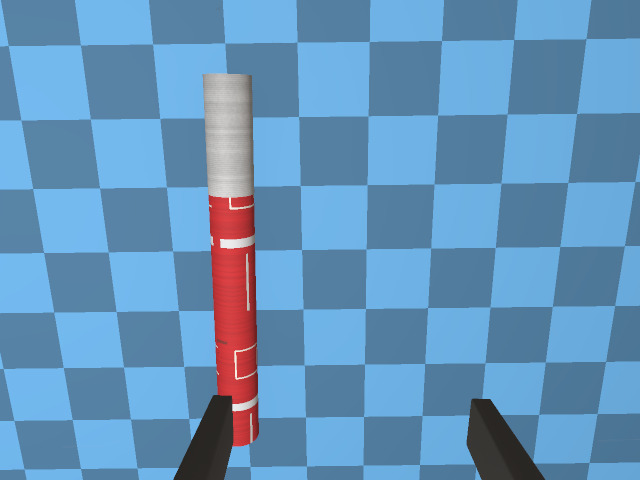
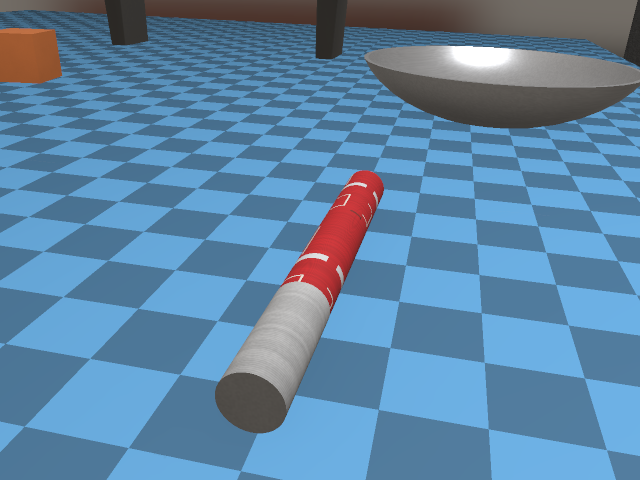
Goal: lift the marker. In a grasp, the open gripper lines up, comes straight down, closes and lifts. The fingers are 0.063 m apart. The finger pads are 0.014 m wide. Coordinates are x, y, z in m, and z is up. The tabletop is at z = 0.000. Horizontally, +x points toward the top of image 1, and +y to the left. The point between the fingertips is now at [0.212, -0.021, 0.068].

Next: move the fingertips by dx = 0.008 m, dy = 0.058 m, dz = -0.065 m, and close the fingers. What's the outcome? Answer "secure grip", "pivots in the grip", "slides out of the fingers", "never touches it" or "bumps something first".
secure grip

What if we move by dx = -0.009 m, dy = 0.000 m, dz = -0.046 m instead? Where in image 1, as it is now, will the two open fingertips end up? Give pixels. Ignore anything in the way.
[255, 362] and [429, 364]

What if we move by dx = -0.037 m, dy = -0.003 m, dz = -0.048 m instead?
[266, 422] and [431, 425]

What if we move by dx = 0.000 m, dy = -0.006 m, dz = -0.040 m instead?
[271, 347] and [453, 349]
